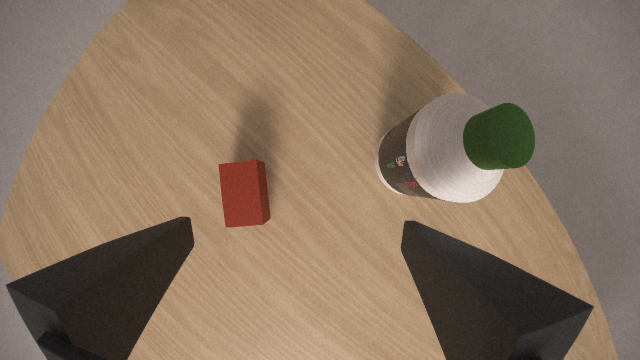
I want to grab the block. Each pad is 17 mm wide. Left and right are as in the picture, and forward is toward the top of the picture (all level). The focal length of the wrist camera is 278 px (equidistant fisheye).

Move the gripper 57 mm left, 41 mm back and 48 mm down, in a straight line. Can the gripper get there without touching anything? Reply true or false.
true
